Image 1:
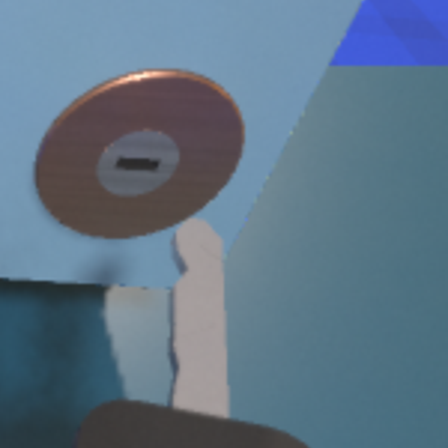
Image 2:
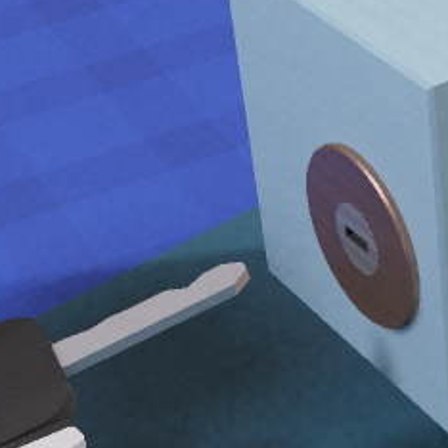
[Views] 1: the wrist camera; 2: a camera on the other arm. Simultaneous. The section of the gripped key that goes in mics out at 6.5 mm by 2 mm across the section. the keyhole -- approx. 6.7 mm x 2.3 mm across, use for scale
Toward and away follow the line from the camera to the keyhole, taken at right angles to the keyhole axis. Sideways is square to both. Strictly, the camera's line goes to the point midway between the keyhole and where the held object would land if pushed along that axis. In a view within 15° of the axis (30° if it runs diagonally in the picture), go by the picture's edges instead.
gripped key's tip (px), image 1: [193, 223]
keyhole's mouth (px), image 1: [137, 164]
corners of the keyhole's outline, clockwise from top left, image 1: [118, 157], [160, 159], [156, 171], [114, 168]
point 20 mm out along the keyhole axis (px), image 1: [168, 243]
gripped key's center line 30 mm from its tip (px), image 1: [196, 409]
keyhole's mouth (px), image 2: [356, 239]
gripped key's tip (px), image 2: [246, 269]
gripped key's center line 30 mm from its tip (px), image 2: [66, 356]
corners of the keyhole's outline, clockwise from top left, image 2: [345, 224], [367, 242], [368, 254], [346, 235]
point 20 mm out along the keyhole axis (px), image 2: [248, 285]
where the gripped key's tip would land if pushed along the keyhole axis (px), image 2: [360, 221]
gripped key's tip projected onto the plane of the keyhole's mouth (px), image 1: [157, 141]

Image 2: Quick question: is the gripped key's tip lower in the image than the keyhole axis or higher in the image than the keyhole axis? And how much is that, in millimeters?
higher, 2.4 mm

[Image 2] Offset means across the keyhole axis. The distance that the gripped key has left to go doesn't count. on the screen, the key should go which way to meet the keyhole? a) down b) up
a

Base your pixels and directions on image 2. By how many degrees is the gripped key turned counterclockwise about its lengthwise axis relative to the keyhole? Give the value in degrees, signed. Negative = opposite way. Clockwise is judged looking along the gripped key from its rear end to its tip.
1

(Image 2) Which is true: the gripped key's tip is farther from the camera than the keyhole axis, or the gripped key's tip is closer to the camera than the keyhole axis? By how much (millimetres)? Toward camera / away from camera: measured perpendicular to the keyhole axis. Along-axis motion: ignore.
closer, 4.1 mm

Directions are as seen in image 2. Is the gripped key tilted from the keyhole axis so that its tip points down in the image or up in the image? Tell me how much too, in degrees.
up, 3 degrees

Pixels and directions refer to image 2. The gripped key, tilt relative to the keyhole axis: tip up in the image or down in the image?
up

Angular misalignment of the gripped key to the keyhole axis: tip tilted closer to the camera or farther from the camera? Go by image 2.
closer

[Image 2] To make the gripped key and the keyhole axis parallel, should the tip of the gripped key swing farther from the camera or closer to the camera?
farther

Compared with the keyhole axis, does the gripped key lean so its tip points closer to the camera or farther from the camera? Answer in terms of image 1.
closer

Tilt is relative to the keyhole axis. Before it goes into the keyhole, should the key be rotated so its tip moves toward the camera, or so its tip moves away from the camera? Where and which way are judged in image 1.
It should be rotated so its tip moves away from the camera.
